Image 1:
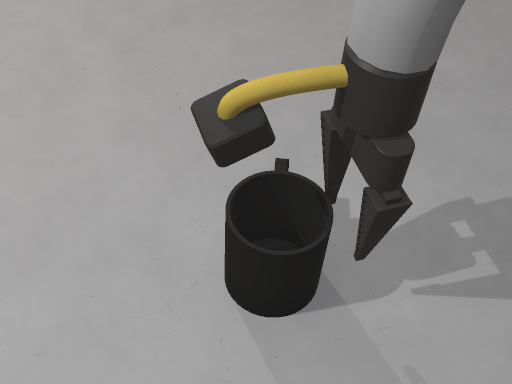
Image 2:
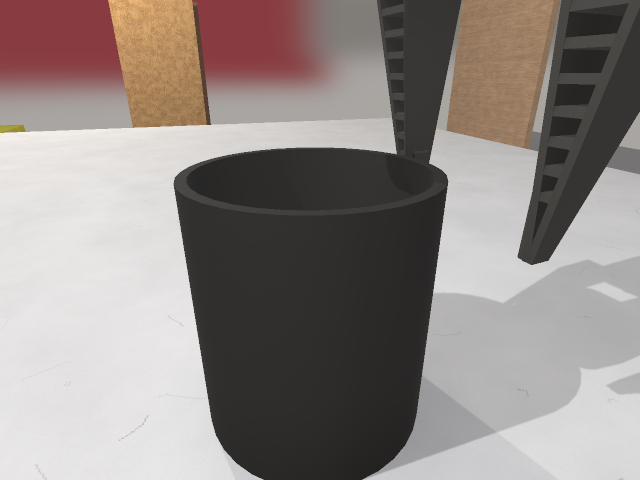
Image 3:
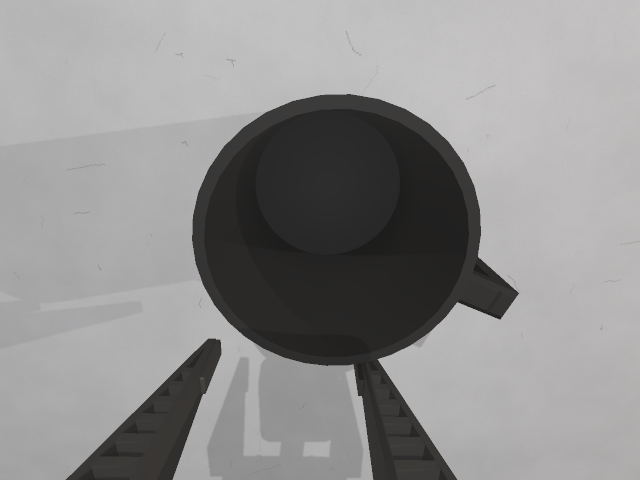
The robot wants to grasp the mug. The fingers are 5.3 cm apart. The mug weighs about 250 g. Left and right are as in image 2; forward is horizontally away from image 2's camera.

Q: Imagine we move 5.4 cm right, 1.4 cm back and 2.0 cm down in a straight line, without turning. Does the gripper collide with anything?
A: No
